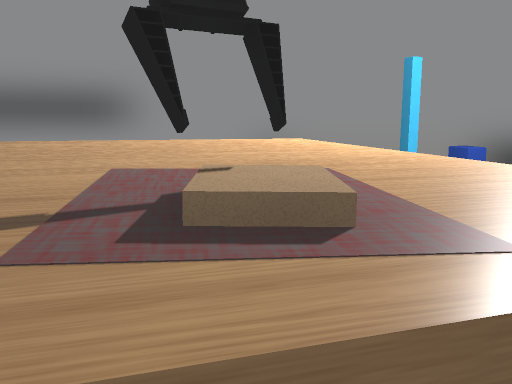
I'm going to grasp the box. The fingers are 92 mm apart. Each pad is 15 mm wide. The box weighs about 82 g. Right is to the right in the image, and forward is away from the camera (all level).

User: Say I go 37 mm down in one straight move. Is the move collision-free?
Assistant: Yes.
